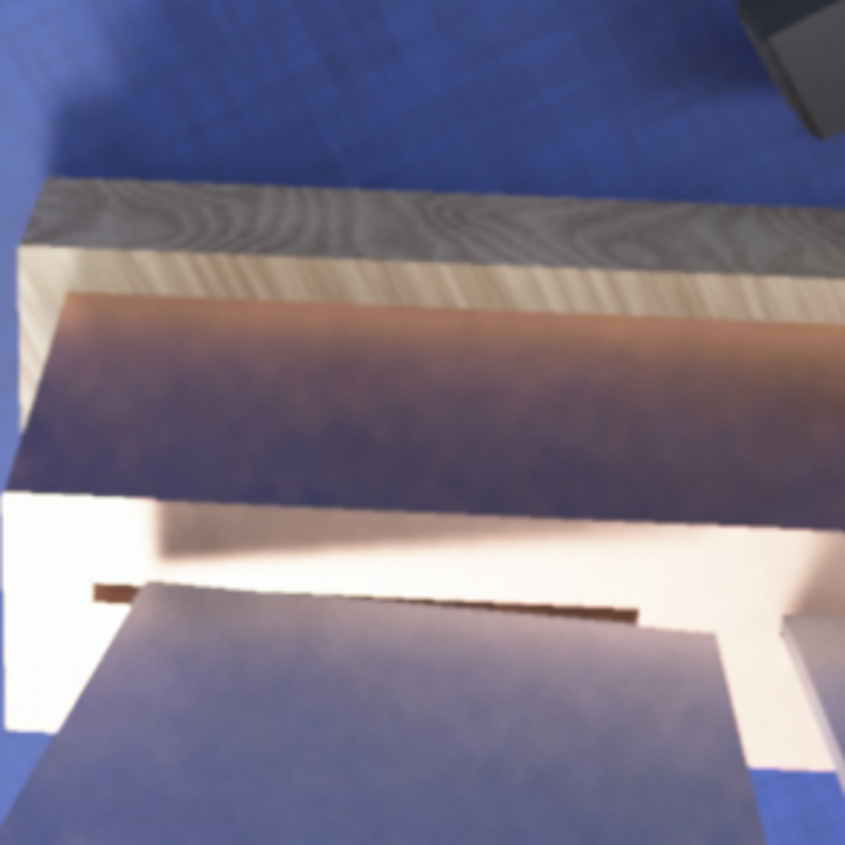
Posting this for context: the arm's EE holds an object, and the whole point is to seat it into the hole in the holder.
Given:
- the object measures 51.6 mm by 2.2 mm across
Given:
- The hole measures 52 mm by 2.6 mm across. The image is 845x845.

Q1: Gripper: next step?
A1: Swing the object's back end 7 degrees to the right and 14 degrees further from the camera, pivoting on its tip. Move the object 5 mm to the left and 3 mm further from the camera. Then guide it straight in.

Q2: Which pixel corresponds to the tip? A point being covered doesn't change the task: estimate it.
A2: [422, 615]

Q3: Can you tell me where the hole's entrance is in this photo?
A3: [363, 605]

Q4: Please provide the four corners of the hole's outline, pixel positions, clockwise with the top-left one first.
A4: [91, 581], [640, 607], [638, 630], [91, 604]

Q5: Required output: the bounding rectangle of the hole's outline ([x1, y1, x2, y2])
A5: [91, 581, 640, 630]

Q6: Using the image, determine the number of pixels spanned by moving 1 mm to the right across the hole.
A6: 10.5

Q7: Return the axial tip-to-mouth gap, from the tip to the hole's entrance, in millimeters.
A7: 6

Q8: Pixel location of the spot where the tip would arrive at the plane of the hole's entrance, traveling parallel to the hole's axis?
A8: [418, 577]

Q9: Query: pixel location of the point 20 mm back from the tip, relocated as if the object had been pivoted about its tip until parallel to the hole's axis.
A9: [438, 779]

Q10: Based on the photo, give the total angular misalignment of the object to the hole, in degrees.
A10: 16
